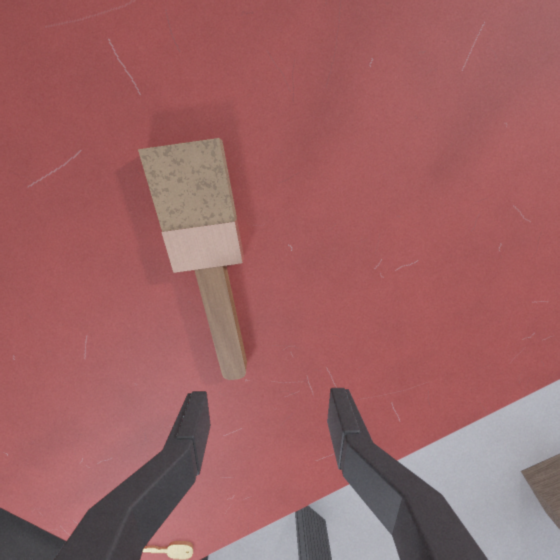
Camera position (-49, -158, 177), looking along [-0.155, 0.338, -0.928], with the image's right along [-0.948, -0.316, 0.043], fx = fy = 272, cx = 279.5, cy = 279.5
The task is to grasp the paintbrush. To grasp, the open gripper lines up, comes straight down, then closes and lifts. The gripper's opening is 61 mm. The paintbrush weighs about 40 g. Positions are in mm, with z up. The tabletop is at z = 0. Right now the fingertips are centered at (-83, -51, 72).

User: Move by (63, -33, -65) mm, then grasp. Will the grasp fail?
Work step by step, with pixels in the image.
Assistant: Open fingertips: (144, 271) and (238, 271)
Their height above the table: 7 mm
Way in: a finger hits the paintbrush at (237, 257).
Answer: Yes

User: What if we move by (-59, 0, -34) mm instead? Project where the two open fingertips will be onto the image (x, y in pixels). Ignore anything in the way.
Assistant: (307, 384) and (398, 382)

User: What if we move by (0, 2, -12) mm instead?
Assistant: (212, 394) and (322, 391)

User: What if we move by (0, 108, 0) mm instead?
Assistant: (170, 531) and (265, 526)

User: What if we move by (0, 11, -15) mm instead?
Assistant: (210, 401) and (315, 398)

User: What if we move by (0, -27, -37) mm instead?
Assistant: (231, 326) and (332, 324)

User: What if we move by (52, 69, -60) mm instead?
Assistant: (137, 397) and (217, 395)

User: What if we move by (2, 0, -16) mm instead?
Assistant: (211, 384) and (319, 382)

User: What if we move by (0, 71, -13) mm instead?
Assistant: (187, 473) and (283, 469)
